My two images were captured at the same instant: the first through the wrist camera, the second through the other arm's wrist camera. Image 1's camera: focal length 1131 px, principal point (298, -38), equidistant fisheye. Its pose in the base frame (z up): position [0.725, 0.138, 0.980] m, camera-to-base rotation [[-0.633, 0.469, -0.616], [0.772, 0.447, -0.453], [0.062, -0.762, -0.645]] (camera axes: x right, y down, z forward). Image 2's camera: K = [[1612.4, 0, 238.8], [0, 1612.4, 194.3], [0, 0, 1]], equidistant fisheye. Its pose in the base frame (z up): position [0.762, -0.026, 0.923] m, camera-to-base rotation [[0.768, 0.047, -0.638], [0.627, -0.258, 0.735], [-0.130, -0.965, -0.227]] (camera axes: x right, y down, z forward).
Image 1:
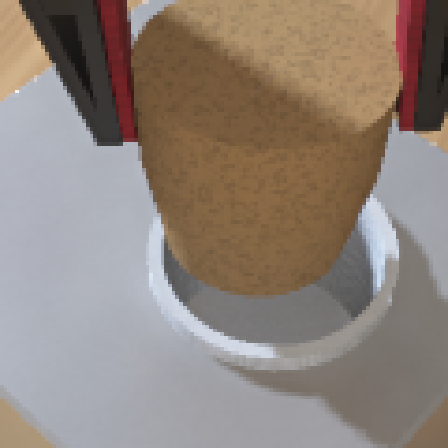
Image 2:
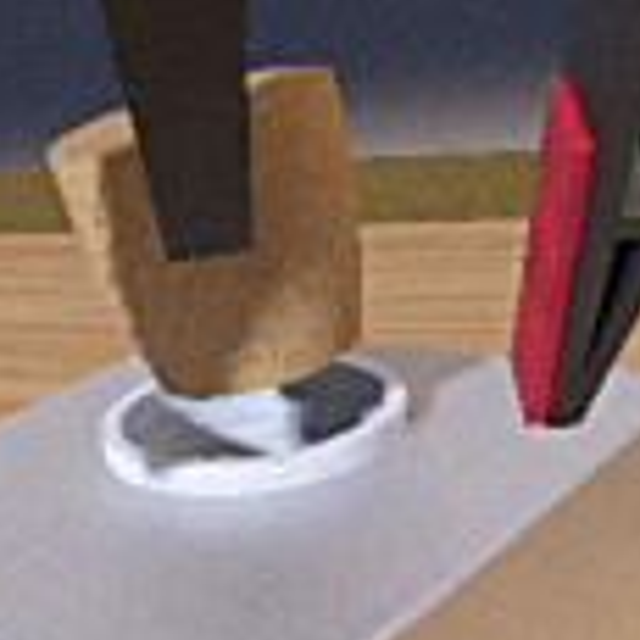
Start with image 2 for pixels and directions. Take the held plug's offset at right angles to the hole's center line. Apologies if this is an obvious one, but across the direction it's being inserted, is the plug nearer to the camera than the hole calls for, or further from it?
nearer
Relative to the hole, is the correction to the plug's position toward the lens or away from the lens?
Away from the lens
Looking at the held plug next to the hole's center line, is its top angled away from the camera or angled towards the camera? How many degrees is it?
1 degree away
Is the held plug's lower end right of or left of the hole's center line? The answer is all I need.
right
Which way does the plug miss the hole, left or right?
right
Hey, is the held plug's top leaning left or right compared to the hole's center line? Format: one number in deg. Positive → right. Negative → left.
-8
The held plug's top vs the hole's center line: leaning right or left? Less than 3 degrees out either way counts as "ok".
left
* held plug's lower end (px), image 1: (255, 230)
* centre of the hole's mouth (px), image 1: (274, 250)
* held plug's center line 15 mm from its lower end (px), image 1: (262, 135)
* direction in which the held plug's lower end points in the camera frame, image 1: [-0.07, 0.85, 0.53]
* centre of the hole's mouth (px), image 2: (252, 405)
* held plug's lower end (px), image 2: (260, 355)
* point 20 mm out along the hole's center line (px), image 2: (226, 216)
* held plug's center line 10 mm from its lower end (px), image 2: (233, 261)
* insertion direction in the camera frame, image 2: [0.13, 0.97, 0.23]
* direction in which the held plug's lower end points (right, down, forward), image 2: [0.27, 0.94, 0.21]
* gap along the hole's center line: 6 mm
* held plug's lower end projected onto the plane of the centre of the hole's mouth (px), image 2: (268, 412)
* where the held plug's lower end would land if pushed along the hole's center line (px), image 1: (253, 259)
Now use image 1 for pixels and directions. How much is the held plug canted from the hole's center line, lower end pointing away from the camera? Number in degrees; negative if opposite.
-8
